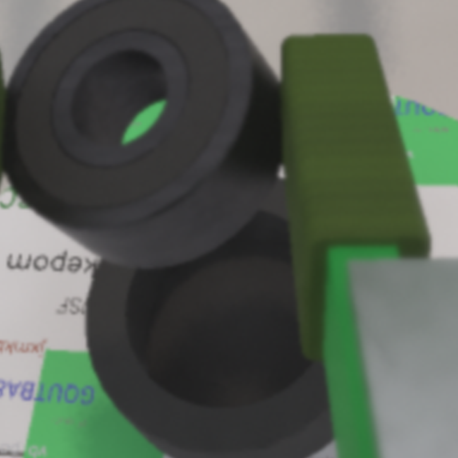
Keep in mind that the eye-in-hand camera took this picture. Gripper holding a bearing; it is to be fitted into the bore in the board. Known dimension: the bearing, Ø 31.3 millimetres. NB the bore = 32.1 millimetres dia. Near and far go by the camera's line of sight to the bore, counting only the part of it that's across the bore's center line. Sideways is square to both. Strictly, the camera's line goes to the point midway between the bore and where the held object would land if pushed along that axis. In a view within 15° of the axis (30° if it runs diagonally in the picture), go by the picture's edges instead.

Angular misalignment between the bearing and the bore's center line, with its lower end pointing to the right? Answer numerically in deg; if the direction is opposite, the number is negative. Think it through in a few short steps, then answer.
Lower end at (165, 143)
10 mm back along its center line: (129, 107)
If it were straight, that would be at (145, 100)
The difference has a component of 17.5 px to the left
At about 8.93 px/mm, that's 17.5 / 8.93 = 2.0 mm
Its rear end leans asin(2.0 / 10) = 12° that way, so its lower end points to the right
=> 12
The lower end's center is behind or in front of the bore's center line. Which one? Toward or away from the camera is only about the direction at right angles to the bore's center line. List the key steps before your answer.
Lower end at (165, 143), bore at (228, 303)
Gap along the axis ≈ 42.5 mm
Pushed straight in, it lands at (229, 277)
Its miss has a component of 22.1 px away from the viewer
Scale that way ≈ 6.06 px/mm
Offset = 22.1 / 6.06 = 3.6 mm
=> Behind
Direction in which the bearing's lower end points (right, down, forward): [0.36, 0.41, 0.84]
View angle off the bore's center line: 23 deg
